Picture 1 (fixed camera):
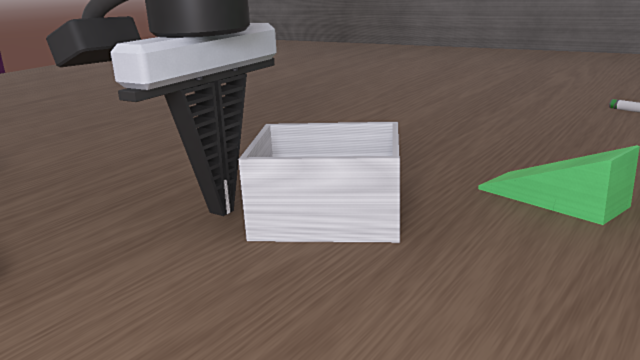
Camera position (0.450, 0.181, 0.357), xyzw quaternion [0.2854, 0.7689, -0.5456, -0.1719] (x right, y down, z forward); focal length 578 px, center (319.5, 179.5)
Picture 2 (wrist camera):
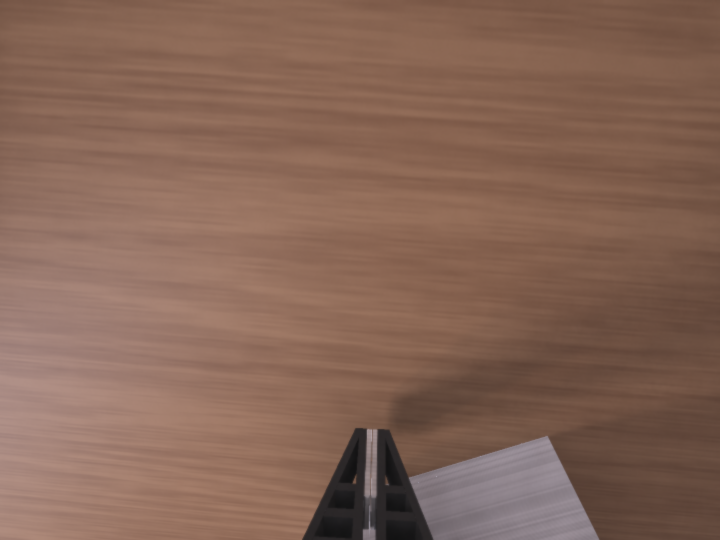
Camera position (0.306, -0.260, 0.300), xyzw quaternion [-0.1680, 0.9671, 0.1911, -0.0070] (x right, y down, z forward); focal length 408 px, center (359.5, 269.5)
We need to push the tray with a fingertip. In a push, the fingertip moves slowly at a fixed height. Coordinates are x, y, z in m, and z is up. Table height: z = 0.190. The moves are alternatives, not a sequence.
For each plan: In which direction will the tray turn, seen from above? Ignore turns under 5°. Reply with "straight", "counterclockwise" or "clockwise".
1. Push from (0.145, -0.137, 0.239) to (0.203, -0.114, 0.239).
clockwise
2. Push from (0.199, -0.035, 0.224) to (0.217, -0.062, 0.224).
clockwise
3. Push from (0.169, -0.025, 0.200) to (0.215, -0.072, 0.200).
clockwise
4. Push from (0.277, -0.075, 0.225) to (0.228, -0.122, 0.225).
clockwise
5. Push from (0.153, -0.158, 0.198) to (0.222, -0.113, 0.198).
straight
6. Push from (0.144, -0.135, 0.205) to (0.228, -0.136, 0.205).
counterclockwise
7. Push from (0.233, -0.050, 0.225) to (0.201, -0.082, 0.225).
counterclockwise
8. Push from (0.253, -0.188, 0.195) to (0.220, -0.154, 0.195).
clockwise
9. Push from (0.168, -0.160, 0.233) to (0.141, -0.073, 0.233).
clockwise
